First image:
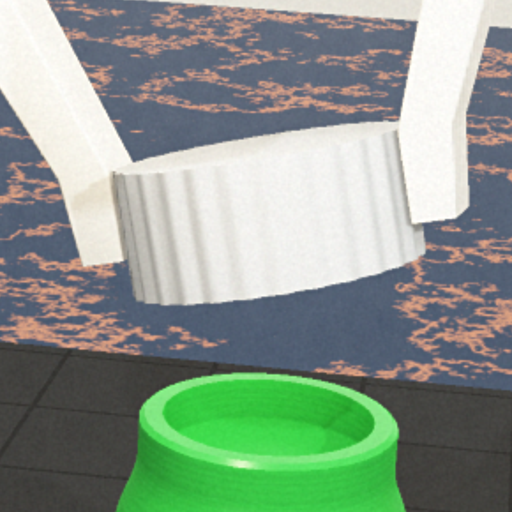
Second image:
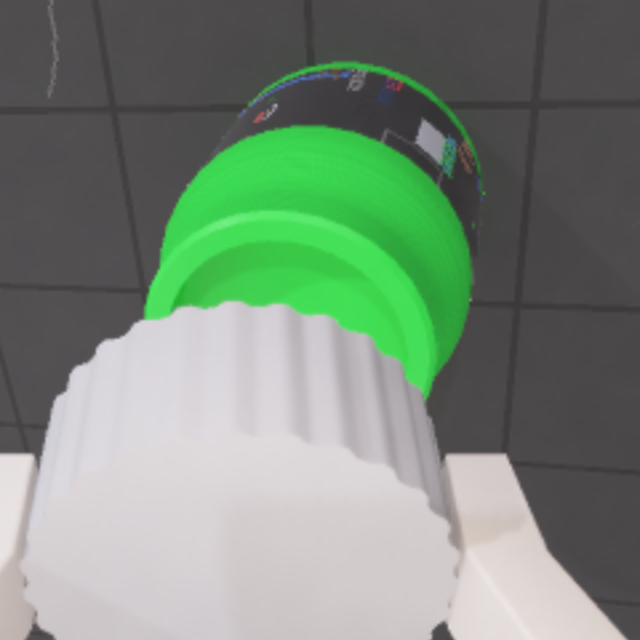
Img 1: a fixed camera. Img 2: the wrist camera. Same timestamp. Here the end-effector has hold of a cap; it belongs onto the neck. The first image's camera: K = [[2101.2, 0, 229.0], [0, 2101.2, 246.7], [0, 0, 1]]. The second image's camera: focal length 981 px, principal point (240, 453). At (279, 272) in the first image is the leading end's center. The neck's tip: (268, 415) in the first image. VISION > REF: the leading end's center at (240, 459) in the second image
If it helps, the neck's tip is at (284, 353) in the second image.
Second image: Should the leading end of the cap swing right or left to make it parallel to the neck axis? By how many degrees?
Right, 15 degrees
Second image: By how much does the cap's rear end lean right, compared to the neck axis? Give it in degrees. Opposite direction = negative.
15
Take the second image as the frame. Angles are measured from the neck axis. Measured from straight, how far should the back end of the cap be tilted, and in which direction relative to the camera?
2°, toward the camera
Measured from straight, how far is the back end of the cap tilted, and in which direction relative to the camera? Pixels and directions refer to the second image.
2°, away from the camera
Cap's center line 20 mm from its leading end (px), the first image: (263, 172)
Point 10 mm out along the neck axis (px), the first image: (271, 368)
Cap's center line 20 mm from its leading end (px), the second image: (240, 562)
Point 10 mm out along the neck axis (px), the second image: (271, 385)
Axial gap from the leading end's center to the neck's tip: 30 mm
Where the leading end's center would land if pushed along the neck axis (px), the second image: (282, 355)
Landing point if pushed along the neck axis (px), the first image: (271, 415)
